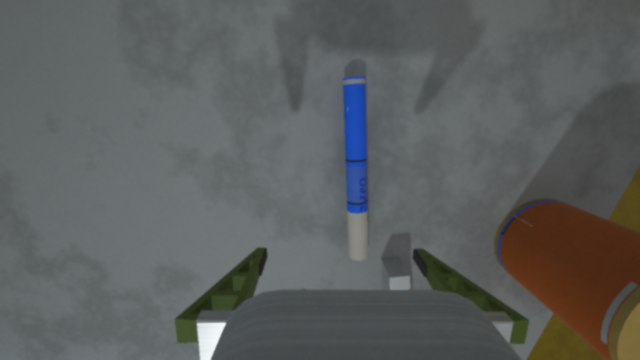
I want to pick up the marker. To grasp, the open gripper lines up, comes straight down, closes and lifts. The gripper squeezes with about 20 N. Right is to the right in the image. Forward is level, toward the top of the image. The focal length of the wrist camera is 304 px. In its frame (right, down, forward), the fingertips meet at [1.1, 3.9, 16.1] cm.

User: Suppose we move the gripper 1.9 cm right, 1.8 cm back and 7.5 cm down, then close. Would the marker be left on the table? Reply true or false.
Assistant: true

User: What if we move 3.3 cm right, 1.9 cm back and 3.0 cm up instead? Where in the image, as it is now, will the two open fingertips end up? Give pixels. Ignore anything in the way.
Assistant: [331, 322] and [502, 323]

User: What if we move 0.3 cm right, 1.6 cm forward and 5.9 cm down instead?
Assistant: [284, 192] and [393, 193]

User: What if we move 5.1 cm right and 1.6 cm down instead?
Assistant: [359, 238] and [490, 239]
